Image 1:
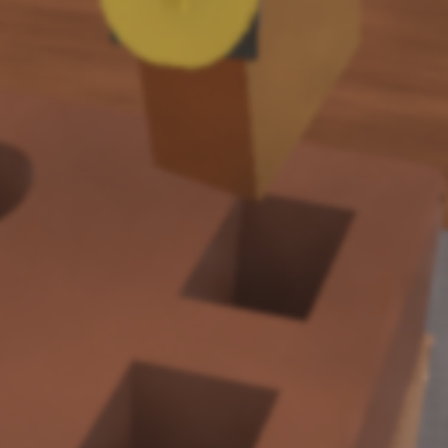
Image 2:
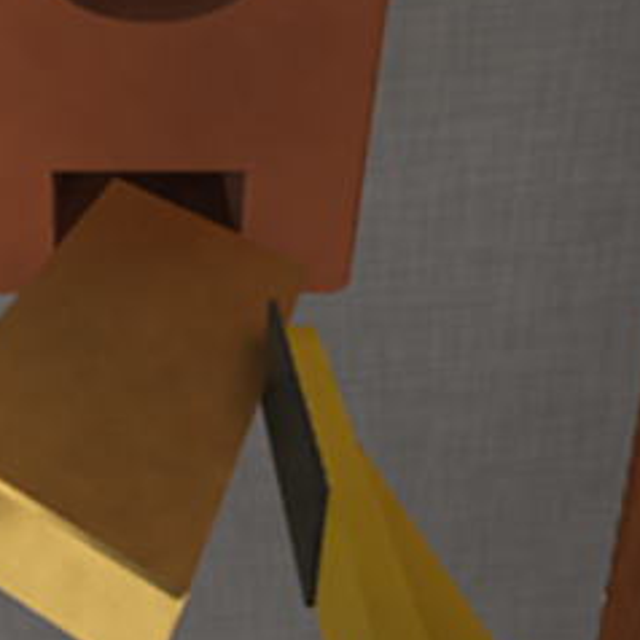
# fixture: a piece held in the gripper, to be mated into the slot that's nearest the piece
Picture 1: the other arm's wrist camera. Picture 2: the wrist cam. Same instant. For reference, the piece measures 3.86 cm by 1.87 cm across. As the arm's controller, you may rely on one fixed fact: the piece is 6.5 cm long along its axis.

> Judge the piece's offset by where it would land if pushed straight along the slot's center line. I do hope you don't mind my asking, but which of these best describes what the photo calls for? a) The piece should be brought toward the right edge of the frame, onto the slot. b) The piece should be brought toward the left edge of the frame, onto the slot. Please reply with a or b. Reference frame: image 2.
b

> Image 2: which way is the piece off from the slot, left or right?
right

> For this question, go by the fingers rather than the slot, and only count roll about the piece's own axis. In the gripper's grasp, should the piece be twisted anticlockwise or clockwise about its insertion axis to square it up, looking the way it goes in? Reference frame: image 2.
Anticlockwise

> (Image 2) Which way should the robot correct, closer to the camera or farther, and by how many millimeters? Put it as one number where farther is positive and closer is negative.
+5.0 mm

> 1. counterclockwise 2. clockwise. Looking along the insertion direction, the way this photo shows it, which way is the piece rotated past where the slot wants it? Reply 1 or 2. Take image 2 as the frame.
2

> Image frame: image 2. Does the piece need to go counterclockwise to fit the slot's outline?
Yes

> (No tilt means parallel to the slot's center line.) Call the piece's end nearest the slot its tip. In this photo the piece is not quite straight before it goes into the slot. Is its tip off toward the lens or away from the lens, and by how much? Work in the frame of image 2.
Away from the lens, 4.9°

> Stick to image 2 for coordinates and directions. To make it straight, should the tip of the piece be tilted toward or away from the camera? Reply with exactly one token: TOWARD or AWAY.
TOWARD

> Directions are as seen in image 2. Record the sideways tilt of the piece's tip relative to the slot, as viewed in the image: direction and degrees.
Right, 24.6°

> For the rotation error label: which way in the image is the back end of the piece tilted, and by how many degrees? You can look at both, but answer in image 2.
Left, 24.6°
